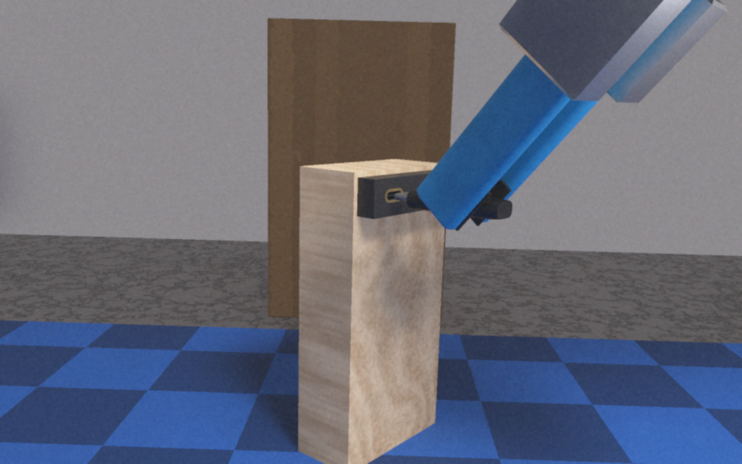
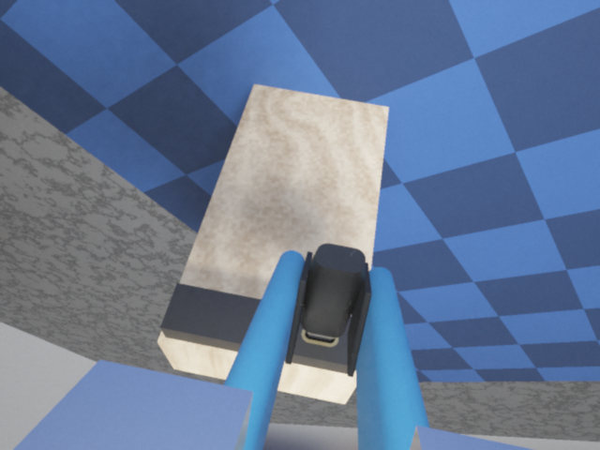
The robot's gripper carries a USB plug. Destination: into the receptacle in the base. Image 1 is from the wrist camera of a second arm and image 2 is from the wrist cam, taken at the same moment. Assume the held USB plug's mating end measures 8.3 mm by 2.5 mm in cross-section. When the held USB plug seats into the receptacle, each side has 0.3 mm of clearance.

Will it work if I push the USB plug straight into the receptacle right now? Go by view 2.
Yes. It's lined up and straight, so guide it straight in.
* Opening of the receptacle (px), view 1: (394, 195)
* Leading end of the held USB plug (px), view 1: (400, 195)
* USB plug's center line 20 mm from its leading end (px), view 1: (445, 202)
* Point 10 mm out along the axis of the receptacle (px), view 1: (415, 198)
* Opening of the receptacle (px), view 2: (320, 336)
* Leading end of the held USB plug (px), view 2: (320, 333)
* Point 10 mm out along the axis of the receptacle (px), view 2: (323, 323)
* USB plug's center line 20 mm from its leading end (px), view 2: (328, 304)
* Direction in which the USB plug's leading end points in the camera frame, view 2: [-0.06, 0.55, 0.83]
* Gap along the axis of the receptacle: 3.1 mm
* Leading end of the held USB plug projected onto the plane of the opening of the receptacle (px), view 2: (319, 336)
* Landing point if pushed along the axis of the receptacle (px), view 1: (394, 194)
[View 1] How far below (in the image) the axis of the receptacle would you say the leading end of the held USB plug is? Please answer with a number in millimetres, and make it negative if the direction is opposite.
-0.1
